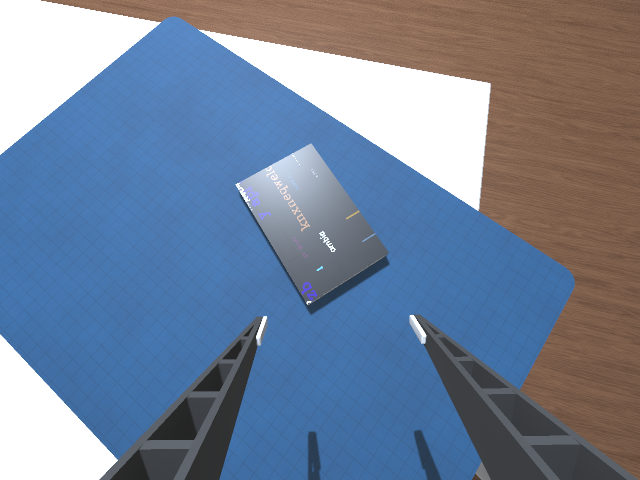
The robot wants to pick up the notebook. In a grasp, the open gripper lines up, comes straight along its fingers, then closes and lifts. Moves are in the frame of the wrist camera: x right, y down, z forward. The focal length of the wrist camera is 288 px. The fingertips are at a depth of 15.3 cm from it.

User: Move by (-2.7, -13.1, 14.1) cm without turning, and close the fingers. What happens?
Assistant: It slips out as the fingers close.

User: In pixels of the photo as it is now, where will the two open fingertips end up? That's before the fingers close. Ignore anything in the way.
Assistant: (266, 152) and (339, 152)

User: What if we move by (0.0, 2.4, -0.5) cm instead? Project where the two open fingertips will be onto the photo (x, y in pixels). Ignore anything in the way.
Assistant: (265, 370) and (412, 368)

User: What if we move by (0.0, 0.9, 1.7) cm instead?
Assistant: (272, 328) and (400, 326)

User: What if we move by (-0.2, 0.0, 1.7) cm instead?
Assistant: (269, 311) and (396, 309)

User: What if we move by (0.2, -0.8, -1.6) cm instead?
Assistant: (266, 313) and (424, 311)

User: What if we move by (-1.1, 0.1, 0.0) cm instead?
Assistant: (247, 322) and (389, 320)

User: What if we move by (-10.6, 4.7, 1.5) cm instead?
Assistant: (90, 393) and (219, 391)
